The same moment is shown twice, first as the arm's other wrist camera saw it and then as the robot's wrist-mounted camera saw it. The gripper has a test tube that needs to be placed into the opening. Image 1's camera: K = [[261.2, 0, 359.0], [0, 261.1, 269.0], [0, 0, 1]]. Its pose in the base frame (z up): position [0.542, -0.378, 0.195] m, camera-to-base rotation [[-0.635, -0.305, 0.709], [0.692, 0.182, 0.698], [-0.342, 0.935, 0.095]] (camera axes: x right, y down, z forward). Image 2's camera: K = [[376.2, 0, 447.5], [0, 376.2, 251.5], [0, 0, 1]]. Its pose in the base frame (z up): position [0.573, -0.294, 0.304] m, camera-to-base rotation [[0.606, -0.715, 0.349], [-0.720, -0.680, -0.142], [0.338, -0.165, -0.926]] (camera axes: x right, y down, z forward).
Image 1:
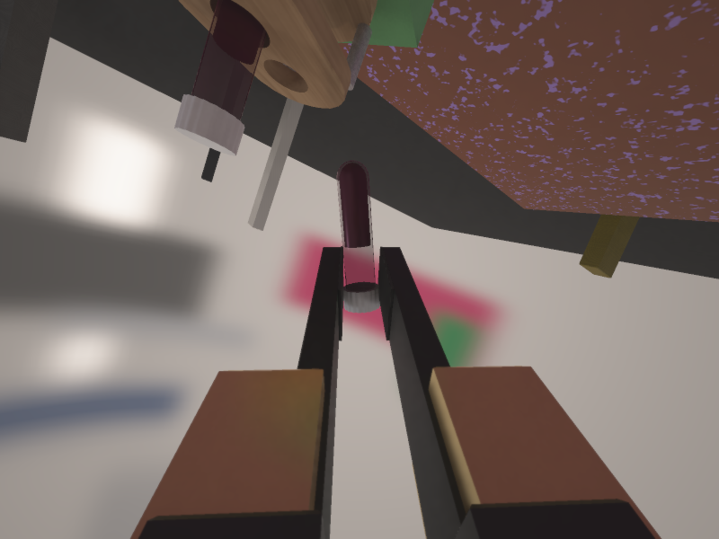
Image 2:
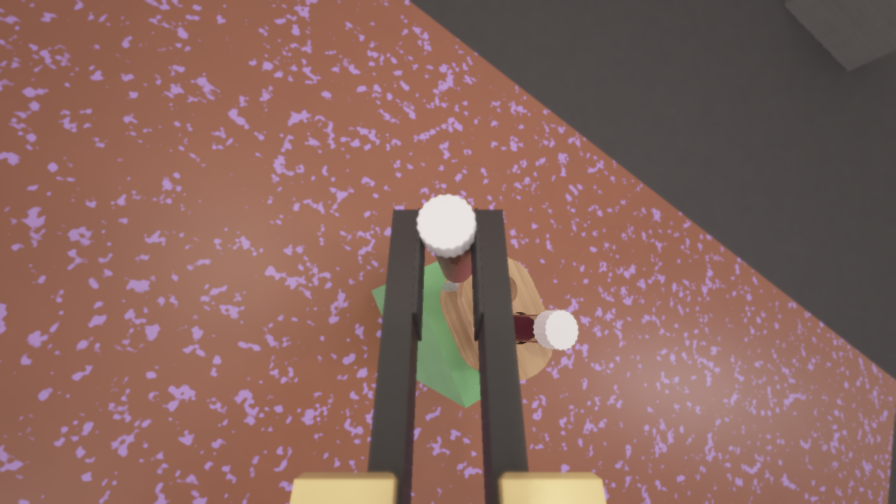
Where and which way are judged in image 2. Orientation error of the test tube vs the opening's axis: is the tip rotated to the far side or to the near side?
far side

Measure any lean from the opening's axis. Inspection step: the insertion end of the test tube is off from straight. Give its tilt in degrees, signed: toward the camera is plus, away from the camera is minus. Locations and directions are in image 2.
-23°

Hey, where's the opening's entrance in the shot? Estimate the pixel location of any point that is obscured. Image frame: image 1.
(286, 77)

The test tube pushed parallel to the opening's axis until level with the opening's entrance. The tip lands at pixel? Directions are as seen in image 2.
(445, 275)

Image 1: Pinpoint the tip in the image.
(351, 160)

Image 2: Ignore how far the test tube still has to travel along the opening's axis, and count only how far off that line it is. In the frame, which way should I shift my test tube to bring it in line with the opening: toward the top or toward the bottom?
bottom

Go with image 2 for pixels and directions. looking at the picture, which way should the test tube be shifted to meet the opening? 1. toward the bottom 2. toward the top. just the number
1

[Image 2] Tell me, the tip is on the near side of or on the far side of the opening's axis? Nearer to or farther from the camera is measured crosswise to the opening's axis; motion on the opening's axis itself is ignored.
near side

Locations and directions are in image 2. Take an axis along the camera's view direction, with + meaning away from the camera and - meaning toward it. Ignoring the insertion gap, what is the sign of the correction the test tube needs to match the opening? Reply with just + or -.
+

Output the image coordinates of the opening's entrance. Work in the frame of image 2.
(503, 289)

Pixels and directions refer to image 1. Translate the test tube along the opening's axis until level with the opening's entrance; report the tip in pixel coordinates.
(366, 118)

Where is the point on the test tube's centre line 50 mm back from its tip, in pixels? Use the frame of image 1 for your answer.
(361, 295)

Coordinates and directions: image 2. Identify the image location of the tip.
(458, 271)

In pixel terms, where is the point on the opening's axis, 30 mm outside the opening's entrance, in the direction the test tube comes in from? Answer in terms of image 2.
(541, 284)

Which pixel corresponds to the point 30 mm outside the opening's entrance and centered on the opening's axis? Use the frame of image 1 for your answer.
(257, 168)

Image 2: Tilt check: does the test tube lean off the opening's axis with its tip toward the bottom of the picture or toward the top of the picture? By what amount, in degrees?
down, 11°

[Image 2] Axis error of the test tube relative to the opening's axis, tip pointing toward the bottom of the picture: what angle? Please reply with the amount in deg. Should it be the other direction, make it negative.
11

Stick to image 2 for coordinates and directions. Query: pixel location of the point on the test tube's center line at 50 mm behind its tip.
(447, 227)
